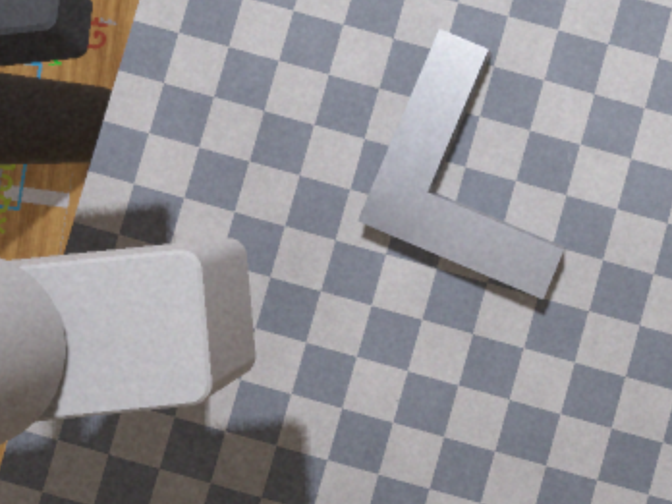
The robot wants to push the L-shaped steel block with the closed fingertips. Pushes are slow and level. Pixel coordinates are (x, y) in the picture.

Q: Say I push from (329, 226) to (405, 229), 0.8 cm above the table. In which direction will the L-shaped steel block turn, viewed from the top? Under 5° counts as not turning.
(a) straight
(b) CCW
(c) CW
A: b
